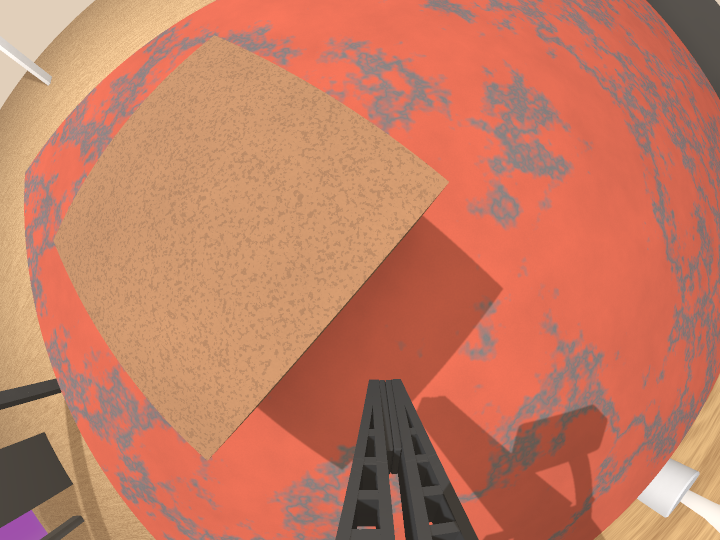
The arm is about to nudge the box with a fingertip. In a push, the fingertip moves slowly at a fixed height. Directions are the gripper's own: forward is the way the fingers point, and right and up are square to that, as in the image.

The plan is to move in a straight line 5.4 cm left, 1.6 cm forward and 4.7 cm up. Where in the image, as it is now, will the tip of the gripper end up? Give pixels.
(250, 267)

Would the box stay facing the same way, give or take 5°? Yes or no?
Yes

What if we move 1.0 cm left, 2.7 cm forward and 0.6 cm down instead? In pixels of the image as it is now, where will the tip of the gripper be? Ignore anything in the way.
(358, 368)

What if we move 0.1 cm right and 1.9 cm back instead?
(390, 425)

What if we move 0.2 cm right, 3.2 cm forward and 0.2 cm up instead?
(383, 350)

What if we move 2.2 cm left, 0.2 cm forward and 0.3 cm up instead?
(328, 384)

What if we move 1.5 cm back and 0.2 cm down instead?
(387, 421)

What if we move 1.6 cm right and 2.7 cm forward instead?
(413, 356)
